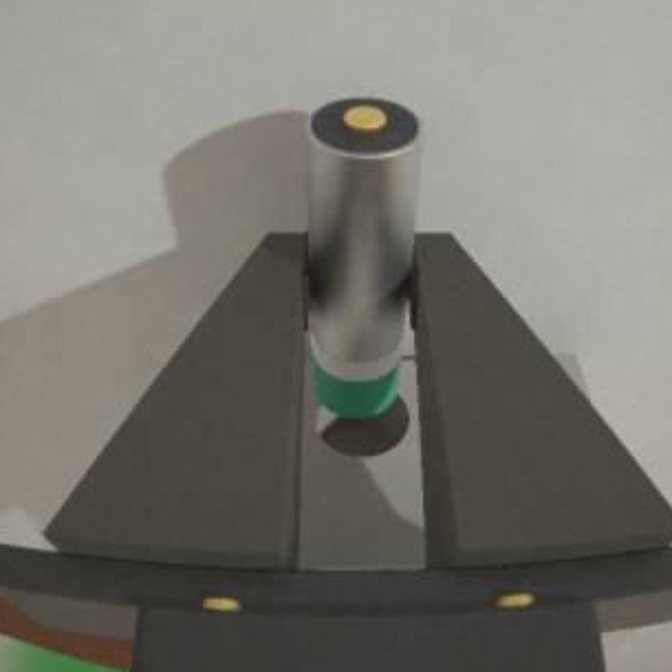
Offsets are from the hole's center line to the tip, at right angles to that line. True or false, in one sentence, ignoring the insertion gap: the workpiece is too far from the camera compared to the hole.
True, it is too far from the camera.
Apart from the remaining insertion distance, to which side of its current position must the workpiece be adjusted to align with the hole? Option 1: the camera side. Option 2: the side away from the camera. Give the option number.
1
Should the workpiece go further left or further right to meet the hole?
right
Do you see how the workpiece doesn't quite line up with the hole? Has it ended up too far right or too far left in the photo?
It's ended up too far left.
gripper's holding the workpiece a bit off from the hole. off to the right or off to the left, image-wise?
to the left
